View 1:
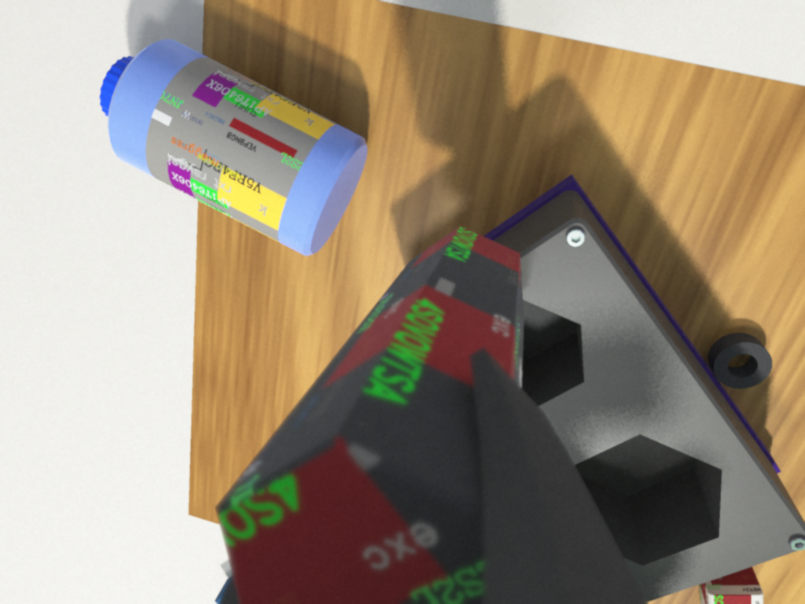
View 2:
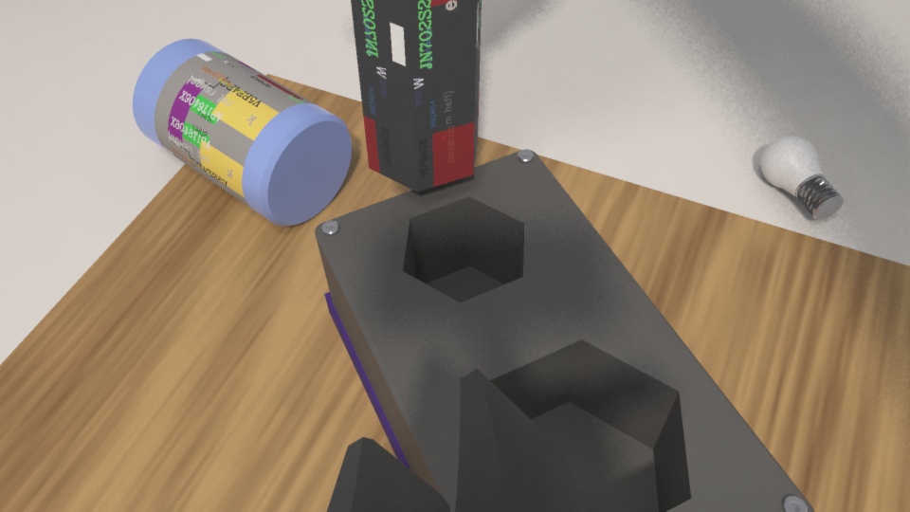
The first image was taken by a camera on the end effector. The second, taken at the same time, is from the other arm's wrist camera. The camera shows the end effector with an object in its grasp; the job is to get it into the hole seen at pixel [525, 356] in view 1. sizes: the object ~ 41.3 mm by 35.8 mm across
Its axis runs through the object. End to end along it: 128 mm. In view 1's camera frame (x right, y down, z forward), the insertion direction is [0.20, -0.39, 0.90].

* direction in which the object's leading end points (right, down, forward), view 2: [0.00, 0.68, 0.74]
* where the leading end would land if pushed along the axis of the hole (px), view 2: (426, 174)
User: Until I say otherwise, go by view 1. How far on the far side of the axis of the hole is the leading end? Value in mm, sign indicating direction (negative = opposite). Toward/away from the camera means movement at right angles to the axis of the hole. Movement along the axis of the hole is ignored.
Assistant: -27.9
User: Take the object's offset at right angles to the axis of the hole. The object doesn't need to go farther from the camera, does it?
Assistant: Yes, it does.
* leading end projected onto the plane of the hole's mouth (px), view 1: (469, 276)
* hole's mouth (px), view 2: (464, 246)
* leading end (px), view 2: (424, 153)
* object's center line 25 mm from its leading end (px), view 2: (422, 94)
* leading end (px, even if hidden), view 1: (466, 287)
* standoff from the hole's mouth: 10.6 mm
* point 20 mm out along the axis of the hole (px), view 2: (464, 207)
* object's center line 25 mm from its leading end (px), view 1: (457, 312)
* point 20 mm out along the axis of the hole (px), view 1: (524, 385)
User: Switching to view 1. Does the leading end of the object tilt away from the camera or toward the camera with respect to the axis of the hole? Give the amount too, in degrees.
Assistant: 5° away
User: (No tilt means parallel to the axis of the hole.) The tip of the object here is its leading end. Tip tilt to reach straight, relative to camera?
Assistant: 5° toward the camera.
